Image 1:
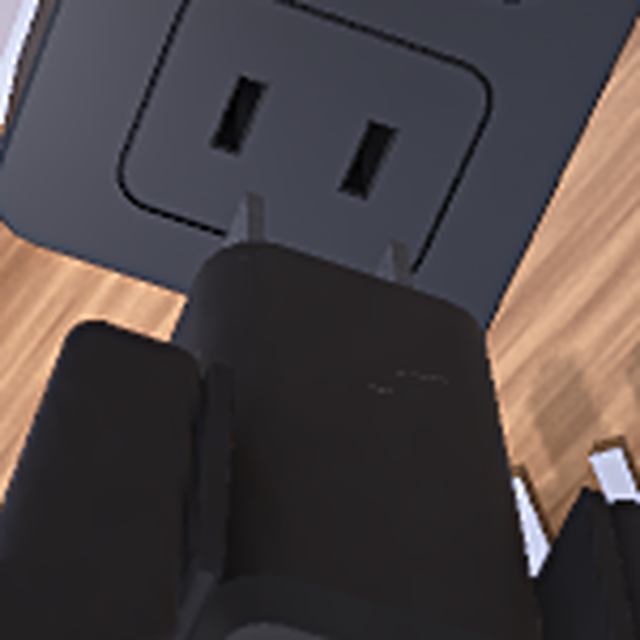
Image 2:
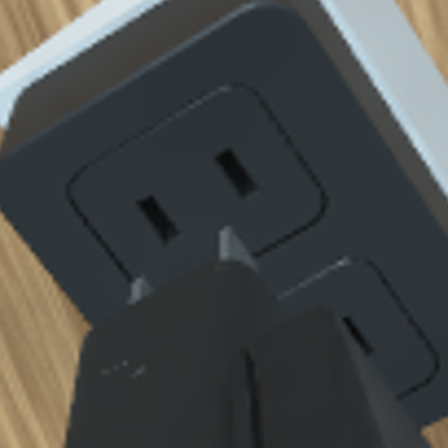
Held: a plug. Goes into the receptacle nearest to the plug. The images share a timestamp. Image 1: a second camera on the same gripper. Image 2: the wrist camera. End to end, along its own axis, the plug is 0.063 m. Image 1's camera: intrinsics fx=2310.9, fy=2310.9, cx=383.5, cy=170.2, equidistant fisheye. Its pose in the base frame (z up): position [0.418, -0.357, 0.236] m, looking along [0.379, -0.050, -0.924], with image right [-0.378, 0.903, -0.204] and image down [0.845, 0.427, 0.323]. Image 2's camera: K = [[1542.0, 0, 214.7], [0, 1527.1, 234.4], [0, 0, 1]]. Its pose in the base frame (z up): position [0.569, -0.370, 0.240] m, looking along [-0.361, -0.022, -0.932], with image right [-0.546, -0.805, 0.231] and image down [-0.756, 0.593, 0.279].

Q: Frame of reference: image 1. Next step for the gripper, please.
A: It's lined up and straight, so push it straight in.

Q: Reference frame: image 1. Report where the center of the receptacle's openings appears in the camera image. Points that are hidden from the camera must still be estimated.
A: (304, 137)

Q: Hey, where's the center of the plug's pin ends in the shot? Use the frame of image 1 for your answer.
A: (313, 247)

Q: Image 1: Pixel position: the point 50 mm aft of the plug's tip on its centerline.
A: (338, 608)

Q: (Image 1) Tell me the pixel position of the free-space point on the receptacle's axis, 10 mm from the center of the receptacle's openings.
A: (307, 185)

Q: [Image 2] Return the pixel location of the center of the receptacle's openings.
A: (197, 198)

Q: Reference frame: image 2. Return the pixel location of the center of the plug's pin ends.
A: (194, 271)

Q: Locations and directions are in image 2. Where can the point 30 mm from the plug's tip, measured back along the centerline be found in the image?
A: (189, 400)

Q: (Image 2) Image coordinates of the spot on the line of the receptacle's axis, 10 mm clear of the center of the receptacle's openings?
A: (196, 229)

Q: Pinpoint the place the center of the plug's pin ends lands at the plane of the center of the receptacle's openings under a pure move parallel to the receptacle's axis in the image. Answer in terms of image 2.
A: (197, 198)

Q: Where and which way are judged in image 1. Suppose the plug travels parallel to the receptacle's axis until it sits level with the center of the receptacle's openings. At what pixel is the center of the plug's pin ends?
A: (305, 136)
